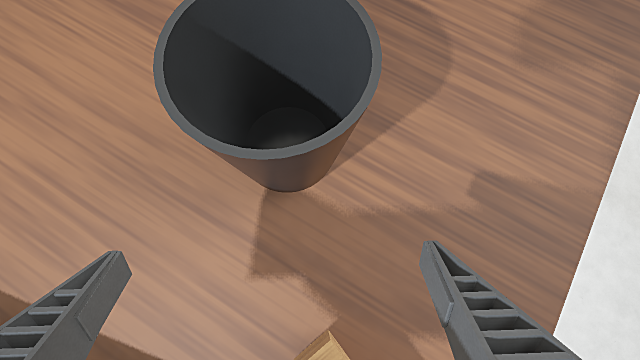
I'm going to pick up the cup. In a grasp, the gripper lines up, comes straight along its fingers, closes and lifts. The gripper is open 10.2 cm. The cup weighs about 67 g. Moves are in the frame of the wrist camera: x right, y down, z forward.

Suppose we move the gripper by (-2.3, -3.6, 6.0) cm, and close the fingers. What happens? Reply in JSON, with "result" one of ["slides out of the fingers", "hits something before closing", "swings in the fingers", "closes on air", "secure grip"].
{"result": "slides out of the fingers"}

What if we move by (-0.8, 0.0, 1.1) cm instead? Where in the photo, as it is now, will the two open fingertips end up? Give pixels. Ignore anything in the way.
(123, 254) and (390, 246)

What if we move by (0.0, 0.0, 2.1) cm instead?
(157, 249) and (405, 241)

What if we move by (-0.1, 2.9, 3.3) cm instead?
(167, 308) and (395, 300)

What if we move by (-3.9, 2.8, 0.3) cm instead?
(21, 339) and (309, 329)
